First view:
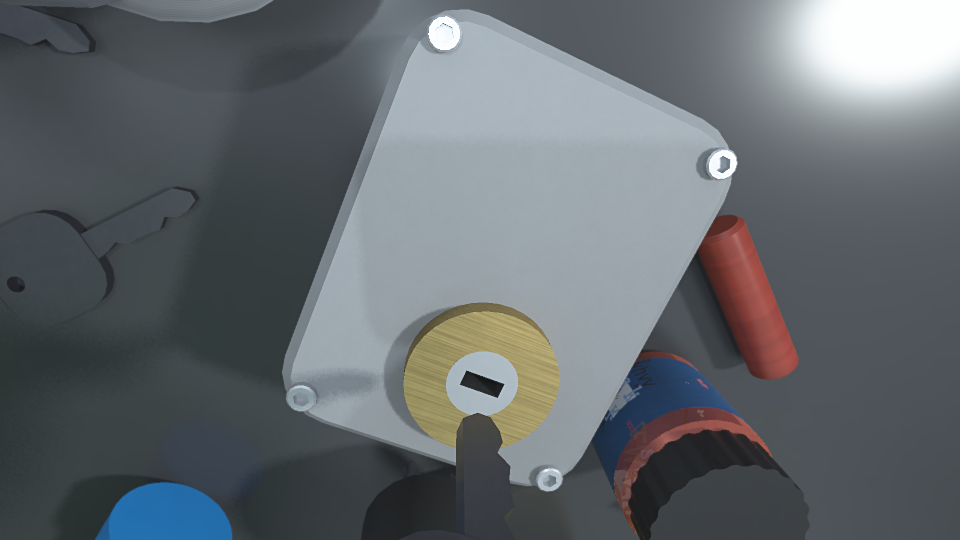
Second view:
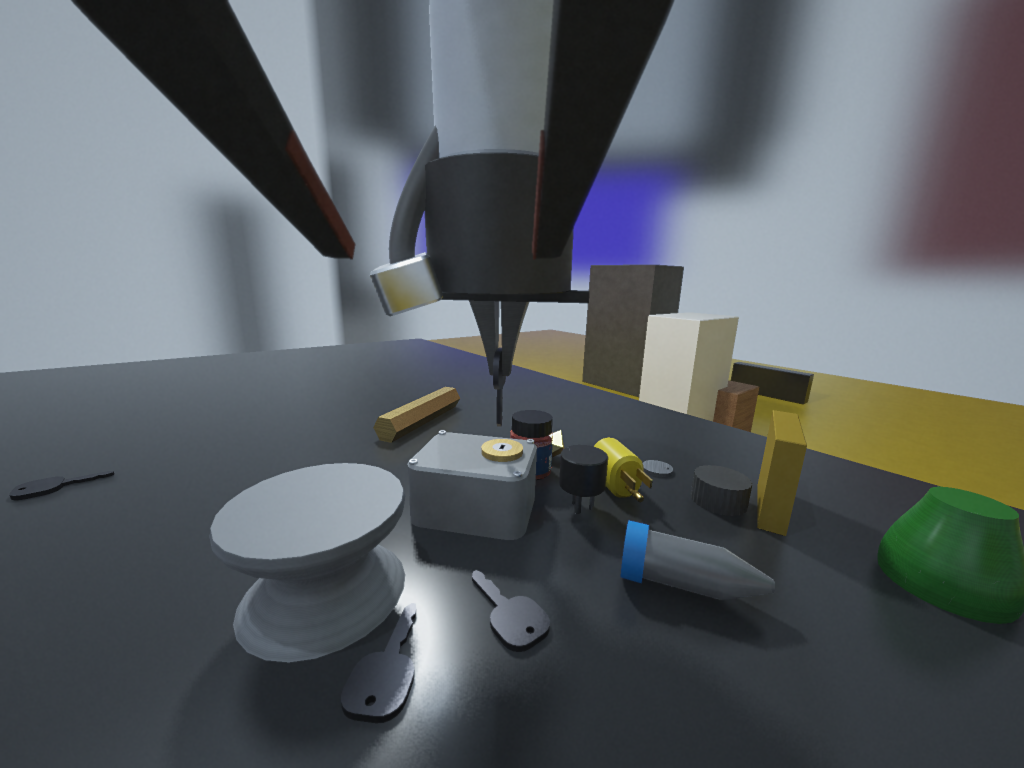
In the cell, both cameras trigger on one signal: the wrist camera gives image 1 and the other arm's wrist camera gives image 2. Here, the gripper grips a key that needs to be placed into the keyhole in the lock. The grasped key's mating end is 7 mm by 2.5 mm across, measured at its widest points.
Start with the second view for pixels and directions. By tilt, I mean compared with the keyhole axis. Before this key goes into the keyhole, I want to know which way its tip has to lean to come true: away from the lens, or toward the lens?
Toward the lens

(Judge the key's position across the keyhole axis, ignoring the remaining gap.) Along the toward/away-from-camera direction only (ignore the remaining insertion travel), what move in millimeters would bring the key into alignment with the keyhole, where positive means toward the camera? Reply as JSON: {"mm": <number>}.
{"mm": -2.0}

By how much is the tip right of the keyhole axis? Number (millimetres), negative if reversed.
-2.1
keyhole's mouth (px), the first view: (482, 384)
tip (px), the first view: (480, 421)
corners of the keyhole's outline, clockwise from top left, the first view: (466, 370), (504, 383), (497, 398), (459, 384)
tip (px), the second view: (499, 425)
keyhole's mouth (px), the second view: (502, 446)
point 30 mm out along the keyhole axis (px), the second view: (503, 404)
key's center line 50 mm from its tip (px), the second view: (500, 352)
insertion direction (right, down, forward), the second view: [-0.02, 0.97, 0.26]
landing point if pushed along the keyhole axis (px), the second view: (499, 448)
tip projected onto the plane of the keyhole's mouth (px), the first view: (473, 372)
